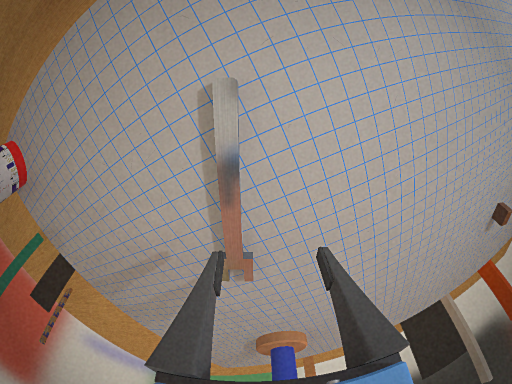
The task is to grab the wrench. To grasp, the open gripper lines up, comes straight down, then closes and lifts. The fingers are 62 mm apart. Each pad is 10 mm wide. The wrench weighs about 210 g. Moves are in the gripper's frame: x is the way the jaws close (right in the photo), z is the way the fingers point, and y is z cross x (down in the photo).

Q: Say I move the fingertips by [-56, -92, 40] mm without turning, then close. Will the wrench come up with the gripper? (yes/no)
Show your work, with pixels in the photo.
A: Open fingertips: [140, 110] and [227, 99]
Their height above the table: 2 mm
Way in: a finger hits the wrench at [226, 92].
Answer: no

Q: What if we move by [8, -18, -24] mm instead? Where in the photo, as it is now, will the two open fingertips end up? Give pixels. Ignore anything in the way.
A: [231, 265] and [347, 257]

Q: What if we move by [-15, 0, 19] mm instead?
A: [206, 237] and [290, 235]
